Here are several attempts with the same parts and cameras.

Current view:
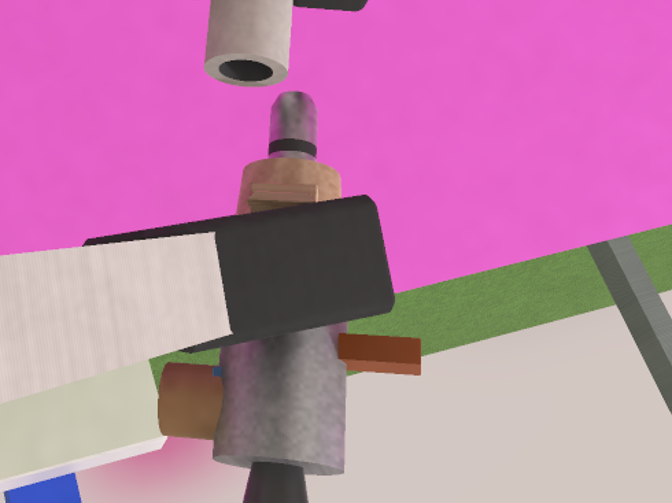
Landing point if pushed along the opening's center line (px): (294, 95)

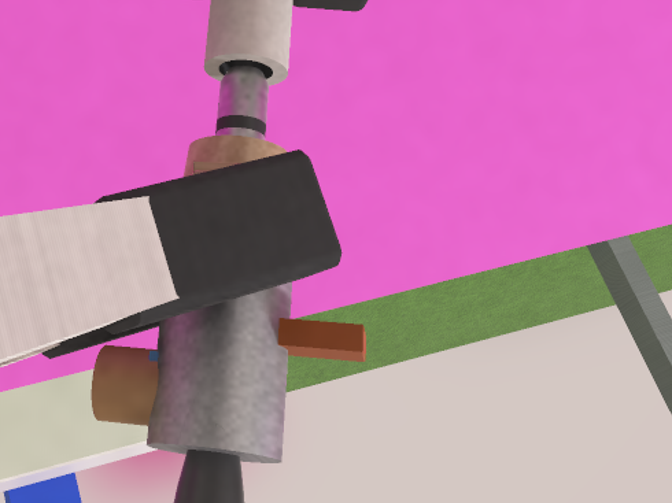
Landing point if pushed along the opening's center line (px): (245, 70)

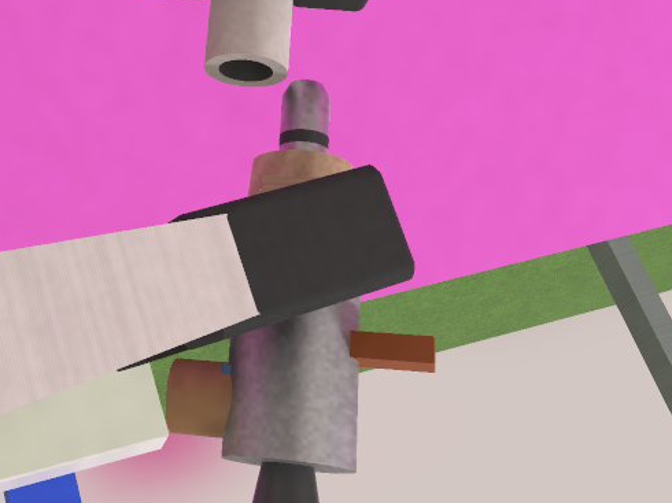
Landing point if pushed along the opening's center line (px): (306, 84)
